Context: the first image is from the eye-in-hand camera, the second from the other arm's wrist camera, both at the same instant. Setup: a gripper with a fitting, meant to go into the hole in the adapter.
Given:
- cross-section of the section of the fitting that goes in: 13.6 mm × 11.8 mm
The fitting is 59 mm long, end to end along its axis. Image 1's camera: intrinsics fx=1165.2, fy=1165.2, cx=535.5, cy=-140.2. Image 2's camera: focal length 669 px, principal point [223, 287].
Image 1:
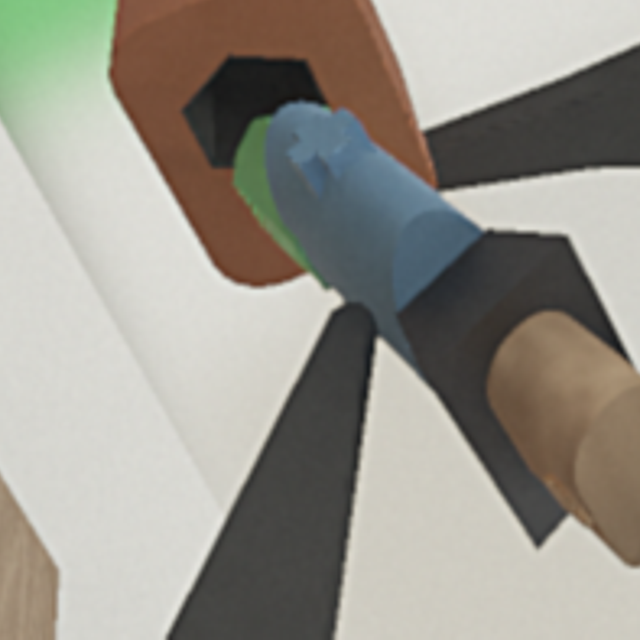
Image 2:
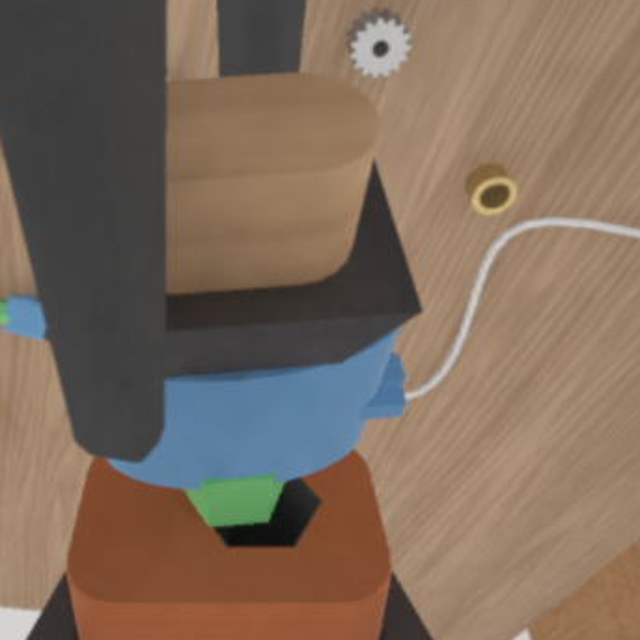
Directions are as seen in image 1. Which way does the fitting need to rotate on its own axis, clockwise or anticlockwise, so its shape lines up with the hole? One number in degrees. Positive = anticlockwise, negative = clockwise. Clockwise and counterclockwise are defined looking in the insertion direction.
-4.9
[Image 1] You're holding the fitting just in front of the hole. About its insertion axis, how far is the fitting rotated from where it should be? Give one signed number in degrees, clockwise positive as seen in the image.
-4.9°
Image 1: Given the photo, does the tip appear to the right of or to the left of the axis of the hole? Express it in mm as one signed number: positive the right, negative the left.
0.8
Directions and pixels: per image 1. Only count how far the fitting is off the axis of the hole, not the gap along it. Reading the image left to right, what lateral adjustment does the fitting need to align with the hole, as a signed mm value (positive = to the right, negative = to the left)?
-0.8 mm
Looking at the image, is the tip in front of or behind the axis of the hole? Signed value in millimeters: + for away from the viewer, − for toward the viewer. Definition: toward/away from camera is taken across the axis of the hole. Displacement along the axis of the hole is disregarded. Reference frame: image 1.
3.1
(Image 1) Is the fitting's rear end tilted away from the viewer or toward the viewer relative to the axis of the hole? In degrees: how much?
7.0° toward
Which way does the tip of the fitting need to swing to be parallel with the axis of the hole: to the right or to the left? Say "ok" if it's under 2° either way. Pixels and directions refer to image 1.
right
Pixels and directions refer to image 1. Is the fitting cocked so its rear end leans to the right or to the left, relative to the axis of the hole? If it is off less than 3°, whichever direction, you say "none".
right
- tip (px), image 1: [269, 144]
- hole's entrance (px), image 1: [258, 113]
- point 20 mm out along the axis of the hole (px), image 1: [269, 235]
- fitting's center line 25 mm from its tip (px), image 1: [388, 250]
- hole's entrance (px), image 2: [258, 501]
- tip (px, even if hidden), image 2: [233, 492]
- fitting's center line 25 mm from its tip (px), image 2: [233, 402]
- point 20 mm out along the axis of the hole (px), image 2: [262, 377]
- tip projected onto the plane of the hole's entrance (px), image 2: [233, 500]
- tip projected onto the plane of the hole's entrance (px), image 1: [269, 136]
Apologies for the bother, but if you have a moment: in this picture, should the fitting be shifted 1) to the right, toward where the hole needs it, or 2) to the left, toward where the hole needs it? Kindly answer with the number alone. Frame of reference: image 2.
1
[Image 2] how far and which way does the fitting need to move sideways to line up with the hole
3.2 mm right
